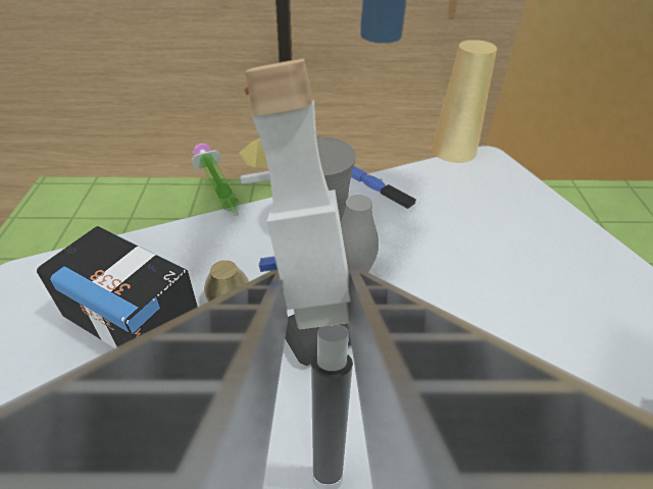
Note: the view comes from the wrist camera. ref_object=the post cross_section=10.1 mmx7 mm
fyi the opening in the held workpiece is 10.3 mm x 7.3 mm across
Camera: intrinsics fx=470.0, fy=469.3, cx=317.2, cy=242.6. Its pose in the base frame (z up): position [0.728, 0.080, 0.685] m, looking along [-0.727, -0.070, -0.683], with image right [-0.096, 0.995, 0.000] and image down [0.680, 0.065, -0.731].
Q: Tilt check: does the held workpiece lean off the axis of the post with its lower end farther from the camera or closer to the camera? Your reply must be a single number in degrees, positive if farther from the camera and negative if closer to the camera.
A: -18

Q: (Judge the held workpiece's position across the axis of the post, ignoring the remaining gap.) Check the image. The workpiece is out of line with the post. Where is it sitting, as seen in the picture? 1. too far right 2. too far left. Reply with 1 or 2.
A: 2

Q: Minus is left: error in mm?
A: -3 mm

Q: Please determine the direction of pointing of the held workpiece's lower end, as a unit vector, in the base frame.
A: [0.29, 0.20, -0.94]

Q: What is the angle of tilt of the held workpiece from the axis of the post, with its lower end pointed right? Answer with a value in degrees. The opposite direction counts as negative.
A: 10

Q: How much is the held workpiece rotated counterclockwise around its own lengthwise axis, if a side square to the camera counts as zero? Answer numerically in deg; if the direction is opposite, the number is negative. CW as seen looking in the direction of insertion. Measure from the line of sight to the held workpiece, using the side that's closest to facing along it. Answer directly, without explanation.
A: -7

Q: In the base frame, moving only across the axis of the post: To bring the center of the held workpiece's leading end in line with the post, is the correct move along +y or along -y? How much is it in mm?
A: +y, 3 mm

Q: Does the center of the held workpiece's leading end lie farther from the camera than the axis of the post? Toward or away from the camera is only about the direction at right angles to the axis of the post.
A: no

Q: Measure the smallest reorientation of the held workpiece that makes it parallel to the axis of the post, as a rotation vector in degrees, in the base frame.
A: [-12, 17, 0]

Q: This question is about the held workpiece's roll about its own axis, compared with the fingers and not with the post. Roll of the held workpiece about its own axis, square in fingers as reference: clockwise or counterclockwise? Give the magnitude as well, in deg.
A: clockwise, 2°

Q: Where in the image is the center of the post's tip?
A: (333, 332)

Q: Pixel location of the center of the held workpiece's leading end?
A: (324, 314)

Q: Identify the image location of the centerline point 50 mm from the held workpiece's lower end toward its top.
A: (292, 151)

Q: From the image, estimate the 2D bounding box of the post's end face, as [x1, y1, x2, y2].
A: [317, 323, 348, 341]

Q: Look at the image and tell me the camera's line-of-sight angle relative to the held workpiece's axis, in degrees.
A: 57°

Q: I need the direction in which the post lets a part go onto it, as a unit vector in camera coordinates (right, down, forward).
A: [0.00, 0.73, 0.68]

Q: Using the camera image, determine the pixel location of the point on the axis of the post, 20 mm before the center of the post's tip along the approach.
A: (334, 291)

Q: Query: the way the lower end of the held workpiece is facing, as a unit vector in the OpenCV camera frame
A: [0.17, 0.90, 0.41]

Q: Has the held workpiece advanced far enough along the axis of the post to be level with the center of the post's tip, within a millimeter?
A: no

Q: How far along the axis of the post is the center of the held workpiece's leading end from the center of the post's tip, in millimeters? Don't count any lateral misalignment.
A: 12 mm

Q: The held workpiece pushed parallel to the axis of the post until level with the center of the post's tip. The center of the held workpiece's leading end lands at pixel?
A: (323, 339)

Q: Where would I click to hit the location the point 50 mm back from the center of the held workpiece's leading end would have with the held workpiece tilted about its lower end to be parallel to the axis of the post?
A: (326, 176)
